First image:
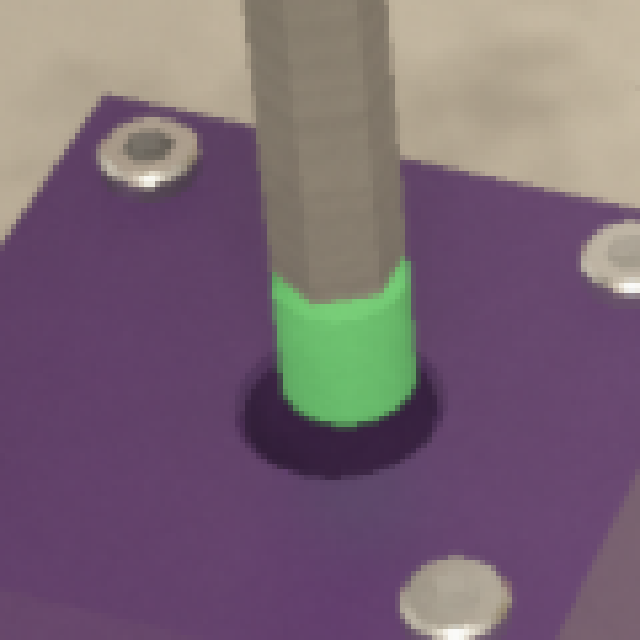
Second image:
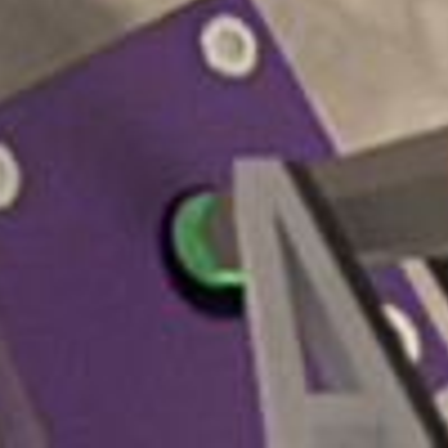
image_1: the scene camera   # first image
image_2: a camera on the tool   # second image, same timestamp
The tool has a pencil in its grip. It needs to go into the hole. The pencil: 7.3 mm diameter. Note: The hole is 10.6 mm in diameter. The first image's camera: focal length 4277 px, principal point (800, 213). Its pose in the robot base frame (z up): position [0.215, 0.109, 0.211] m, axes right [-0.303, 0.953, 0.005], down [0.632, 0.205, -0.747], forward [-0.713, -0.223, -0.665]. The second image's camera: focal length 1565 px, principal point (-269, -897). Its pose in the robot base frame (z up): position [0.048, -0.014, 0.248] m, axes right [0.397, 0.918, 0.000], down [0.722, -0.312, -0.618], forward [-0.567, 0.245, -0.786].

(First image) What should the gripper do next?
It's lined up and straight, so slide it straight in.
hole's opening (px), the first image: (339, 403)
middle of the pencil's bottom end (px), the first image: (350, 389)
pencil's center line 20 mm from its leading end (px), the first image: (325, 112)
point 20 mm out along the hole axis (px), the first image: (314, 126)
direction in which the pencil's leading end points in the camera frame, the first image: [-0.01, 0.75, 0.66]
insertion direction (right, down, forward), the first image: [-0.01, 0.75, 0.66]
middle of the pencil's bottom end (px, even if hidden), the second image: (208, 239)
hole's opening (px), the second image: (212, 252)
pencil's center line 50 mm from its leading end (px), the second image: (360, 209)
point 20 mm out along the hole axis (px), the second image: (264, 243)
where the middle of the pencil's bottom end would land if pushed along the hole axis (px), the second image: (208, 239)
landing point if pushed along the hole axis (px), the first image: (350, 391)
